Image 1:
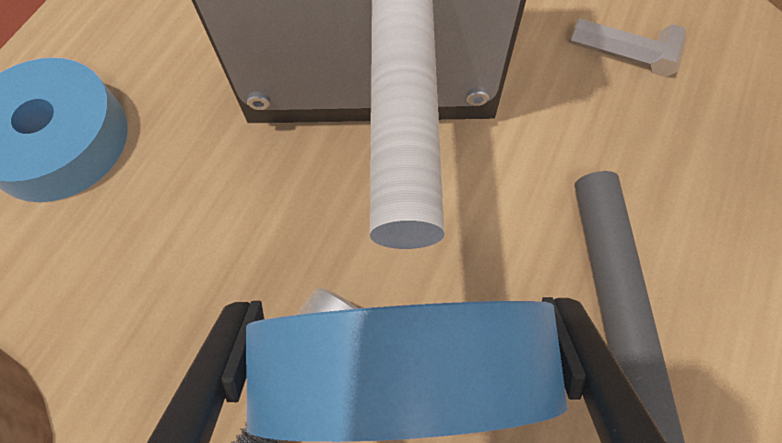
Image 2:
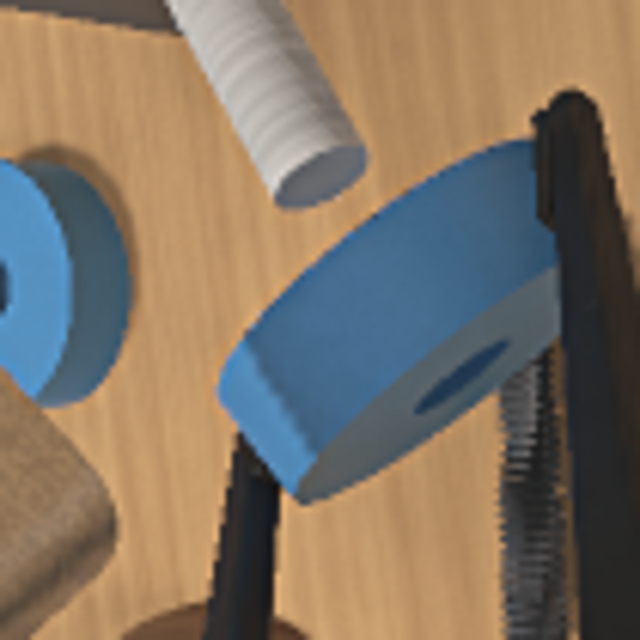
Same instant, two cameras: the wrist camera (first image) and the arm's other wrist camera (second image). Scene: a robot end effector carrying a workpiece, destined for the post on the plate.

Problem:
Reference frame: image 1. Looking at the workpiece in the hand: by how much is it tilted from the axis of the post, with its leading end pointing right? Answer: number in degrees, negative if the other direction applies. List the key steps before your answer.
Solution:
Leading end at [399, 316]
10 mm back along its center line: [404, 388]
If it were straight, that would be at [400, 388]
The difference has a component of 3.9 px right
At about 7.24 px/mm, that's 3.9 / 7.24 = 0.5 mm
Its back end leans asin(0.5 / 10) = 3° that way, so its leading end points left
So: -3
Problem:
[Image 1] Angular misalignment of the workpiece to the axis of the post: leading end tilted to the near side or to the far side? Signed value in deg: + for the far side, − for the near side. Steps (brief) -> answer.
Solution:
If it were straight, the workpiece would be seen about 76° from end-on
It's seen about 87° from end-on
Its back end leans 87 - 76 = 11° to the far side, so its leading end points to the near side
So: -11
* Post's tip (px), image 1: [407, 235]
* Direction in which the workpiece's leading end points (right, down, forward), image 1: [-0.07, -0.97, 0.23]
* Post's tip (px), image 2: [322, 178]
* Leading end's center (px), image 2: [384, 276]
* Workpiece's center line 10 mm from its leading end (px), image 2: [442, 352]
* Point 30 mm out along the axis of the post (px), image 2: [457, 424]
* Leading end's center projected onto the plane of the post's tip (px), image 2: [335, 187]
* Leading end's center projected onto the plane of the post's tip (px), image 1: [398, 244]
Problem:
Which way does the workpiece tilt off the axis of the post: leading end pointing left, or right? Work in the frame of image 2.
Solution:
Left
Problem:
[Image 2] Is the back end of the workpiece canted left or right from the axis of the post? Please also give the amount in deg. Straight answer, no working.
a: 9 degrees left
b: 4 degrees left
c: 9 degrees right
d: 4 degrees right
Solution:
c
